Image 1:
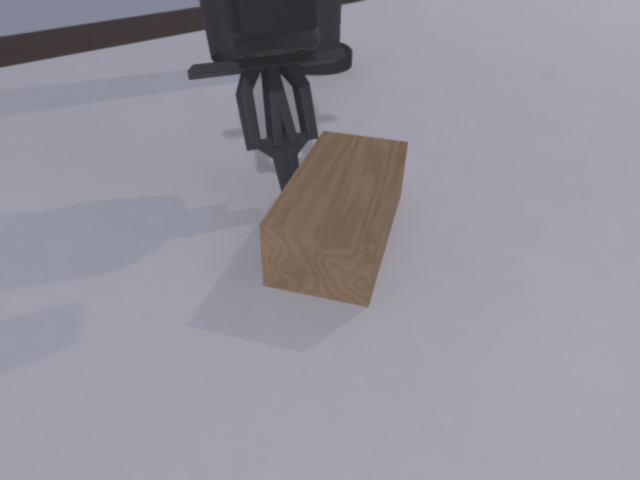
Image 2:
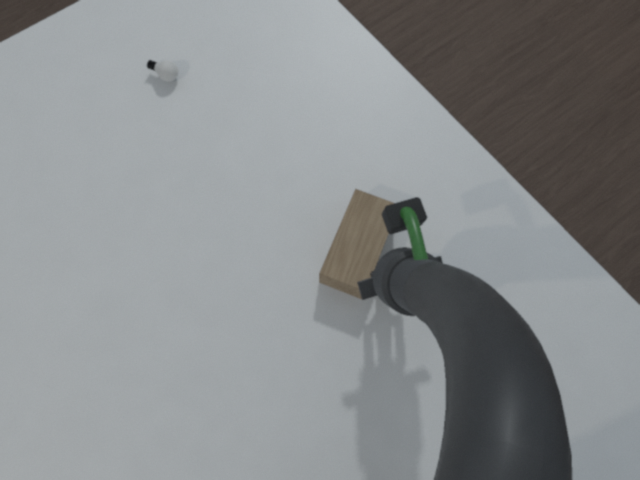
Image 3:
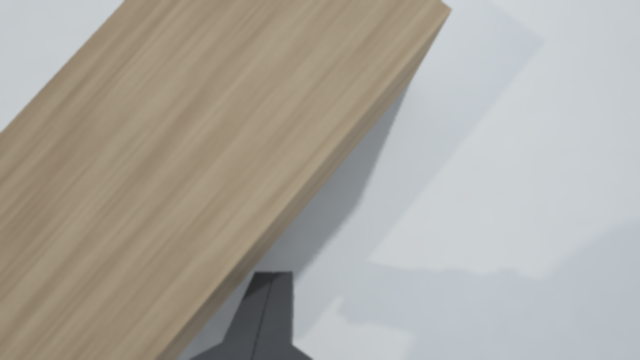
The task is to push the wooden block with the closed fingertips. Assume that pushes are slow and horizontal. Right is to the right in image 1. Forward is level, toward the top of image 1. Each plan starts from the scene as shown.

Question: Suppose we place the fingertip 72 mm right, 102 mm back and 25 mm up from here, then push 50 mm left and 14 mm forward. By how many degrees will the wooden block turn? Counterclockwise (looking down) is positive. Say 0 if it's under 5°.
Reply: -21

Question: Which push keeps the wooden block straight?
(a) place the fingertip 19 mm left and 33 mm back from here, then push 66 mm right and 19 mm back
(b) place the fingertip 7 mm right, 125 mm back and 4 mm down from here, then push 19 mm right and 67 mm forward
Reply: (b)

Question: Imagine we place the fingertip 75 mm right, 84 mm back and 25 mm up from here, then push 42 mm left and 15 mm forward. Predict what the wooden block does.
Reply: It slides, and turns clockwise by about 20° (seen from above).
